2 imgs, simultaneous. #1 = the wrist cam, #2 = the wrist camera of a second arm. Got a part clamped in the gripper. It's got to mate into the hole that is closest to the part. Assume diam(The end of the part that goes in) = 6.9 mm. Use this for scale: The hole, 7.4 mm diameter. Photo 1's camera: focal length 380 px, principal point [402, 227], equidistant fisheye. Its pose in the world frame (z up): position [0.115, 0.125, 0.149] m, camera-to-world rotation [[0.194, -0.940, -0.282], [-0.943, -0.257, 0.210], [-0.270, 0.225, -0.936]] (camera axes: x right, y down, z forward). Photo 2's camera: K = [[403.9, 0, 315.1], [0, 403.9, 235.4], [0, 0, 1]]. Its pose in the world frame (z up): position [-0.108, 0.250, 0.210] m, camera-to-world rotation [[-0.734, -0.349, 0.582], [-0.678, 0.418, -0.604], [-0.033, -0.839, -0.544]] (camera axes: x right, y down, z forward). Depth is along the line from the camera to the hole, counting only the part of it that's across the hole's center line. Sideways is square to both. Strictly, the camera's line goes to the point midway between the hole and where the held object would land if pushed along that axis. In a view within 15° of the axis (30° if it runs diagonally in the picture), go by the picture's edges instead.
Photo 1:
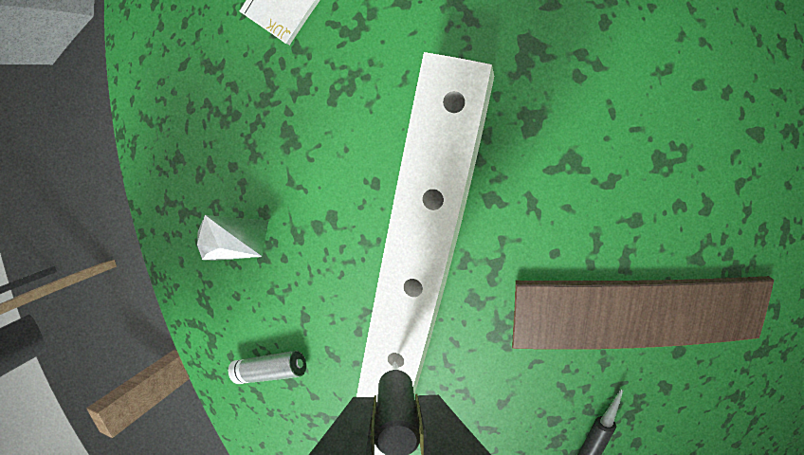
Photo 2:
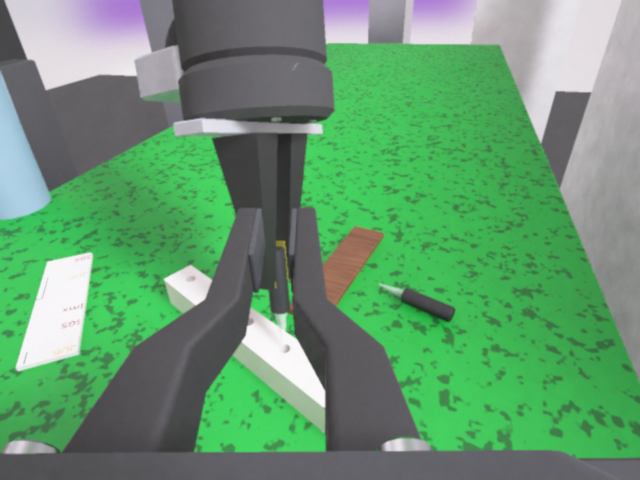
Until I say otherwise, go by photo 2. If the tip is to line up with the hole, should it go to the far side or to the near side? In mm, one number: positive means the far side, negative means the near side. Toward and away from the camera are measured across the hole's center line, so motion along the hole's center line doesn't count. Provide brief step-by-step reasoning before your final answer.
Photo 2: tip at [283, 344], hole at [284, 348]
Photo 1: tip at [394, 363], hole at [395, 360]
Let g be the gap along the axis, d the offset away from photo 2's camera, and s the offset to the right in photo 2
s ≈ -0.1 mm
In photo 2 it looks 2.7 mm out along the axis: 0.67 g + 0.74 d = 2.7
In photo 1 it looks 1.3 mm out along the axis: 0.6 g - 0.71 d + 0.36 s = 1.3
Solving: g = 3.2 mm, d = 0.8 mm
So: -0.8
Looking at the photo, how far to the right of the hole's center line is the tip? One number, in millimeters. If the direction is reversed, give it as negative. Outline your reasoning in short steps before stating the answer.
Tip at [283, 344], hole at [284, 348]
Gap along the axis ≈ 3.1 mm
Pushed straight in, it lands at [284, 347]
Its miss has a component of 0.1 px left
Scale that way ≈ 1.68 px/mm
Offset = 0.1 / 1.68 = 0.1 mm
So: -0.1
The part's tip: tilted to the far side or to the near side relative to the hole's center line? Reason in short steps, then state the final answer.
If it were straight, the part would be seen about 42° from end-on
It's seen about 64° from end-on
Its rear end leans 64 - 42 = 22° to the far side, so its tip points to the near side
So: Near side
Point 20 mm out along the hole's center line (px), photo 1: [380, 388]
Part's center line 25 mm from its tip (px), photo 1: [395, 389]
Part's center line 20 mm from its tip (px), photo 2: [280, 312]
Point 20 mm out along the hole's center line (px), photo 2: [281, 324]
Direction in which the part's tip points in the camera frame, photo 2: [0.08, 0.98, 0.20]
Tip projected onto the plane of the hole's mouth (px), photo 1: [397, 359]
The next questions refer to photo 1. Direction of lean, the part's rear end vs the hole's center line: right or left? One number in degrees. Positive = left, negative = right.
-10
